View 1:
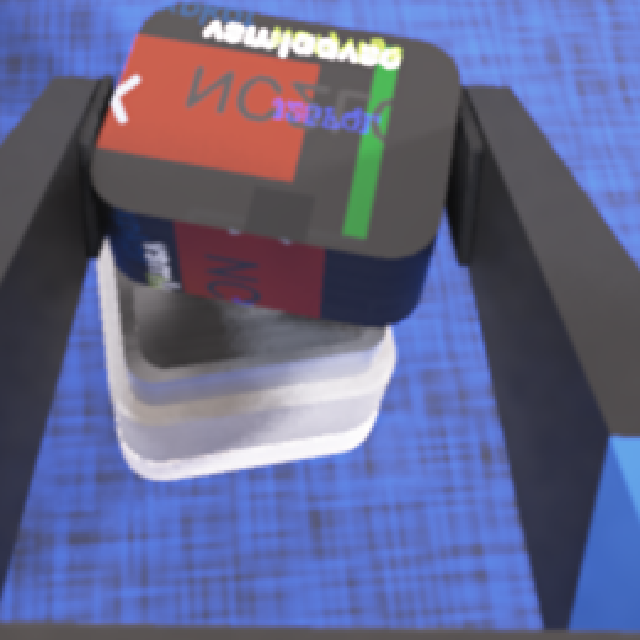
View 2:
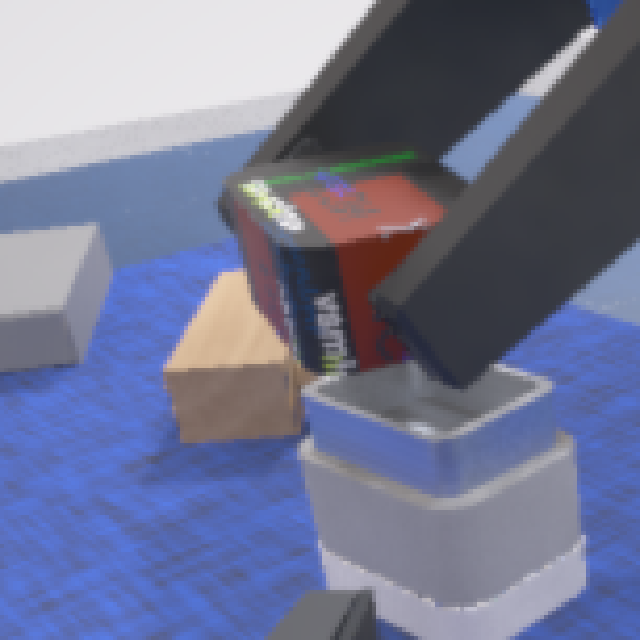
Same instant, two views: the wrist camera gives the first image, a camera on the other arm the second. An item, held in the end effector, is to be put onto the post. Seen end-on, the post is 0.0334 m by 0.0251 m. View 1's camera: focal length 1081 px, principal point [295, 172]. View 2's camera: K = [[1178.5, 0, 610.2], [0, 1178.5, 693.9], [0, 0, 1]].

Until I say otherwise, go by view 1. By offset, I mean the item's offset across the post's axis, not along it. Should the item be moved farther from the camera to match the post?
No
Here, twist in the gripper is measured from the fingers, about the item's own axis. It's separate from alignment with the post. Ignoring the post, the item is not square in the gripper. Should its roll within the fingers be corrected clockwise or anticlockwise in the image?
Anticlockwise
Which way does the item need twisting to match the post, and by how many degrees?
Counterclockwise, 22°
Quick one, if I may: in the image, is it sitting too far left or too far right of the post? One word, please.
right
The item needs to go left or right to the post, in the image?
Left
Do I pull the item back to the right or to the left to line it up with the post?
left
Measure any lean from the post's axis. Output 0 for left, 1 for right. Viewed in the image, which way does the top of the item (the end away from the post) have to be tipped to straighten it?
1
